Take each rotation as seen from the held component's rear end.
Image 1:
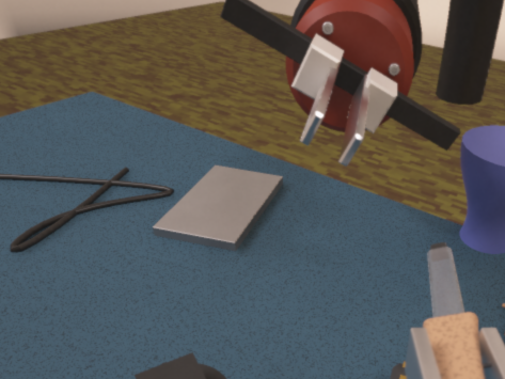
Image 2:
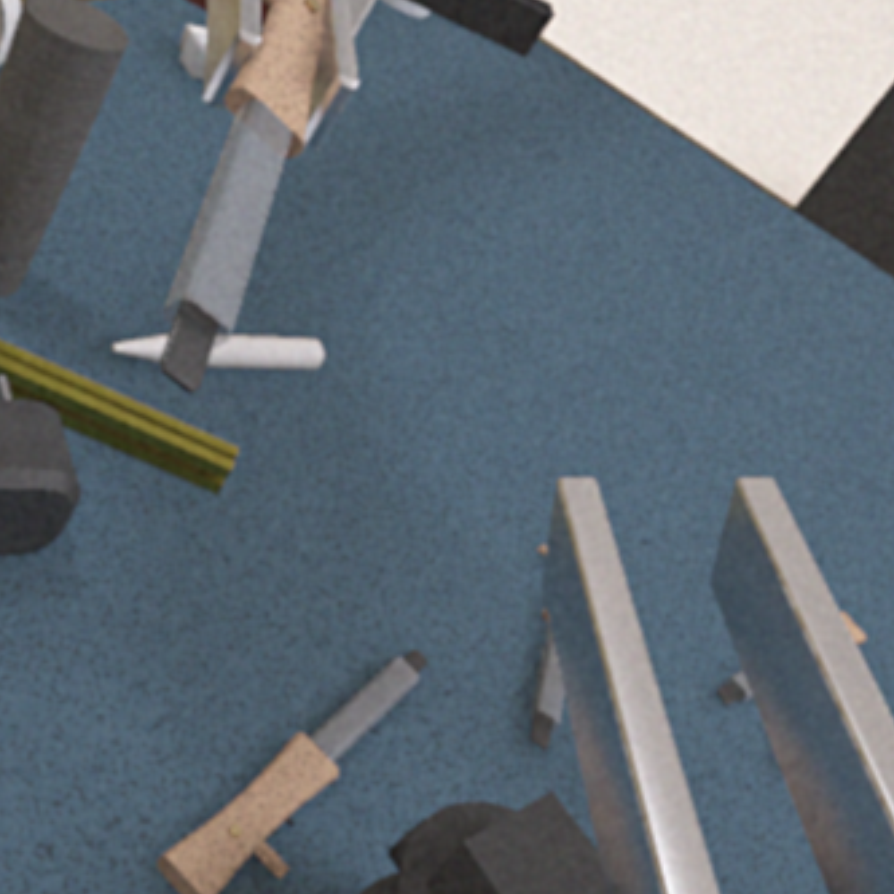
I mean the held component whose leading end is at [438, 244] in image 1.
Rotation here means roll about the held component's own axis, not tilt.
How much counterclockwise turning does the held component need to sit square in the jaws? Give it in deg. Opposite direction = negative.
-17

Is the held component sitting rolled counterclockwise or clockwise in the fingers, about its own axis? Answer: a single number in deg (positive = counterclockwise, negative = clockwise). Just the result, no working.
17
